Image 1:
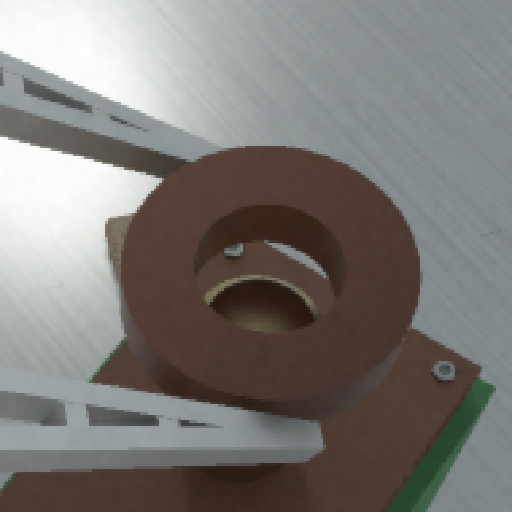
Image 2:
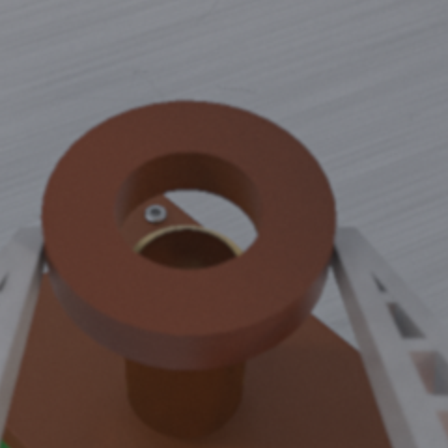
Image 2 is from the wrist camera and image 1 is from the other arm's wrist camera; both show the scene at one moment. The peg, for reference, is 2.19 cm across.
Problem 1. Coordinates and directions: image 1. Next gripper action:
It's lined up and straight, so slide it straight on.
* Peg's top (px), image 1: (259, 326)
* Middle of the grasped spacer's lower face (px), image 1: (262, 302)
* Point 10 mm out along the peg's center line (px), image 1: (266, 292)
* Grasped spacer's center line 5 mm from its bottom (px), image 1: (266, 285)
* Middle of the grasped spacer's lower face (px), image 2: (187, 246)
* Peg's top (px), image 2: (187, 271)
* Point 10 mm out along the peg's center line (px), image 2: (188, 235)
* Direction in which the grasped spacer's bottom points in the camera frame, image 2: [0.00, 0.63, 0.78]
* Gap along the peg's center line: 7.2 mm
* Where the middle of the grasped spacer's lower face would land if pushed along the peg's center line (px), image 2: (187, 273)
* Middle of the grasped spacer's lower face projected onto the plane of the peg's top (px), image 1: (257, 326)
